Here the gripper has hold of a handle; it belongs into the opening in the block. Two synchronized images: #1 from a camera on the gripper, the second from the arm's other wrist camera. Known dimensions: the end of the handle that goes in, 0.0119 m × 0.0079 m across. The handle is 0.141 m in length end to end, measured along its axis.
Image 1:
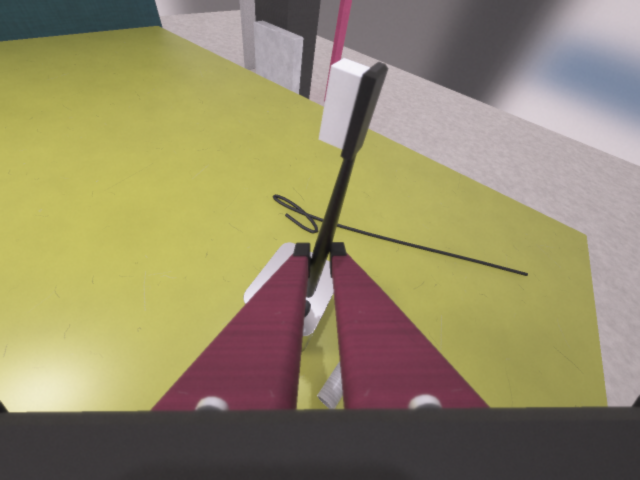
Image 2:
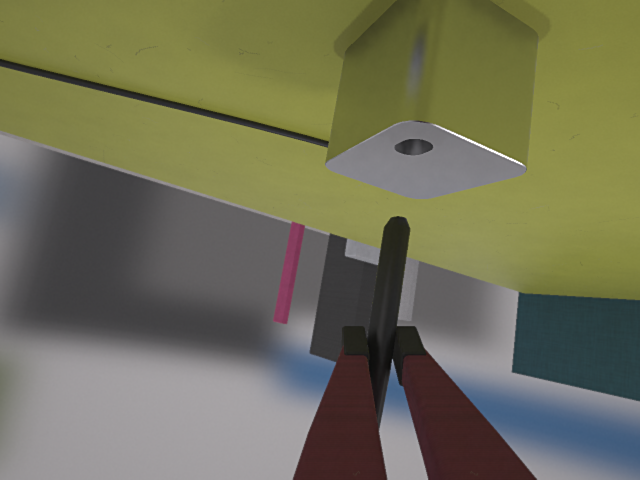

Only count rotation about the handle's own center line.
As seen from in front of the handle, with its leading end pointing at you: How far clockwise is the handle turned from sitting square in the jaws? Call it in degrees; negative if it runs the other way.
-26.9
